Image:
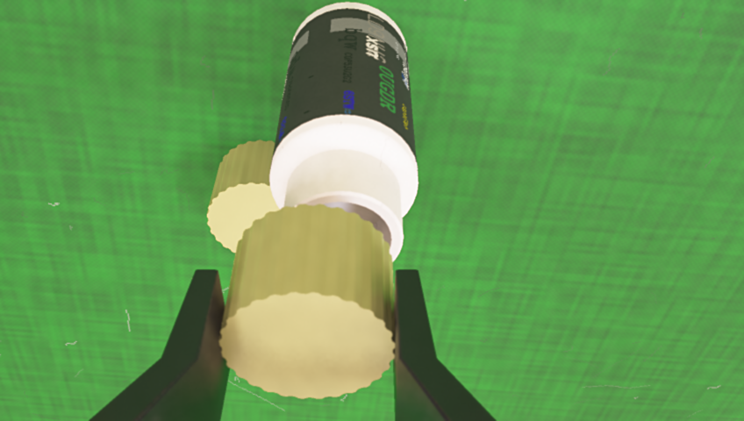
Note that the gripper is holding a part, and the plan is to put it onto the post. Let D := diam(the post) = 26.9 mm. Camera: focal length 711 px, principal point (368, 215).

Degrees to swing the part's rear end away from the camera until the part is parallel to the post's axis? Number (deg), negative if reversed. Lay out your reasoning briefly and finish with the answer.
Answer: If it were straight, the part would be seen about 45° from end-on
It's seen about 47° from end-on
Its rear end leans 47 - 45 = 2° away from the camera, so its leading end points towards the camera
Final answer: -2

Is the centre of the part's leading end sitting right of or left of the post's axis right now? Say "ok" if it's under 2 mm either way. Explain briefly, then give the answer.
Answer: Leading end at (314, 261), post at (341, 240)
Gap along the axis ≈ 6.7 mm
Pushed straight on, it lands at (316, 239)
Its miss has a component of 25.5 px left
Scale that way ≈ 4.58 px/mm
Offset = 25.5 / 4.58 = 5.6 mm
Final answer: Left
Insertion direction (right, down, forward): [0.00, -0.66, 0.75]
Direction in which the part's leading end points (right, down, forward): [0.00, -0.68, 0.73]
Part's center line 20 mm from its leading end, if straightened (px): (308, 336)
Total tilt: 2°
